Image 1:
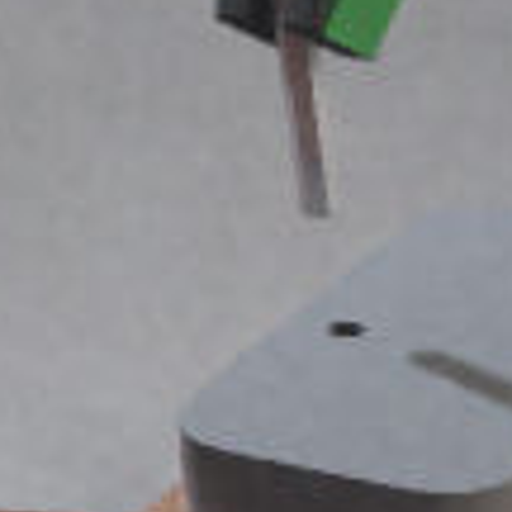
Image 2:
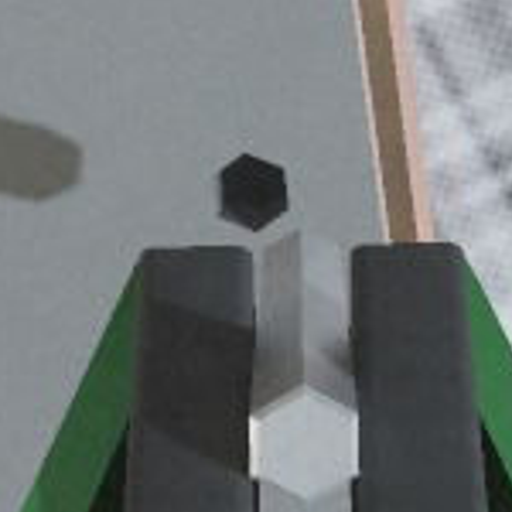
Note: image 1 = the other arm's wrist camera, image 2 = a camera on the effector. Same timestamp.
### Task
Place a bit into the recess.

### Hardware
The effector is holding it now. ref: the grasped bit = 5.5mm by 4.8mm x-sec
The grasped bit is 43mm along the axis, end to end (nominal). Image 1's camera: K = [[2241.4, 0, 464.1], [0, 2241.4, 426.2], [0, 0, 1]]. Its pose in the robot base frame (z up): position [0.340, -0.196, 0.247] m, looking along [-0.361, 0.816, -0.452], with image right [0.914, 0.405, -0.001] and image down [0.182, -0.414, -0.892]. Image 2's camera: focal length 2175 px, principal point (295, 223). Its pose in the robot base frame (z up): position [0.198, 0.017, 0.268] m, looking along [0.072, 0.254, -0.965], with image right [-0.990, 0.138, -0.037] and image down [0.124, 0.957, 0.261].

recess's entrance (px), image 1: (345, 329)
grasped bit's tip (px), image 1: (320, 212)
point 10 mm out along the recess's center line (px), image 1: (343, 261)
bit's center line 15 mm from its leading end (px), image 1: (306, 108)
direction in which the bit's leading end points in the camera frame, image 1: [0.09, 0.86, 0.51]
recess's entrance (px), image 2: (250, 192)
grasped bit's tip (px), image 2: (301, 269)
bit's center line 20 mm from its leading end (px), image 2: (302, 335)
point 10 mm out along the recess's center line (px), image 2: (241, 230)
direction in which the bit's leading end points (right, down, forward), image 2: [0.00, -0.16, 0.99]
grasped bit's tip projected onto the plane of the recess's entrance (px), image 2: (309, 205)
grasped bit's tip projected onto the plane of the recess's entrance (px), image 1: (324, 320)
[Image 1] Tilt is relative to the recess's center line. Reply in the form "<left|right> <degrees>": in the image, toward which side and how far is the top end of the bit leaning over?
left 5.2
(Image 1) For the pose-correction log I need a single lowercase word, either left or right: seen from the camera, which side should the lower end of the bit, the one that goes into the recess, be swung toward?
left
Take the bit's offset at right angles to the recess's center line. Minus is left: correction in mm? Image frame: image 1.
3 mm
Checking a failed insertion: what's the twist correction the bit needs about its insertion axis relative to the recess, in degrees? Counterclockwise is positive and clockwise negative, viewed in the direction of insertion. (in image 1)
6.9°
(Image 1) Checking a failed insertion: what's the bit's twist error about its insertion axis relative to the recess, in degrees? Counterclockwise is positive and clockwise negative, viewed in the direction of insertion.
-6.9°
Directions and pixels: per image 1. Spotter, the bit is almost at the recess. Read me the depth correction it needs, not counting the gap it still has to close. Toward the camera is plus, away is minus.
+3 mm
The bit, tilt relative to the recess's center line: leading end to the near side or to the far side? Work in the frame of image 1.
far side
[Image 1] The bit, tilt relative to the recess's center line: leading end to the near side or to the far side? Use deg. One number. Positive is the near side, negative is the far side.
-3.7
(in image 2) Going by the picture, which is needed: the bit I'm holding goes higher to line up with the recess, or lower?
higher
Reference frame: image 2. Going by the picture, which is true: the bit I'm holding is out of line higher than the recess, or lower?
lower
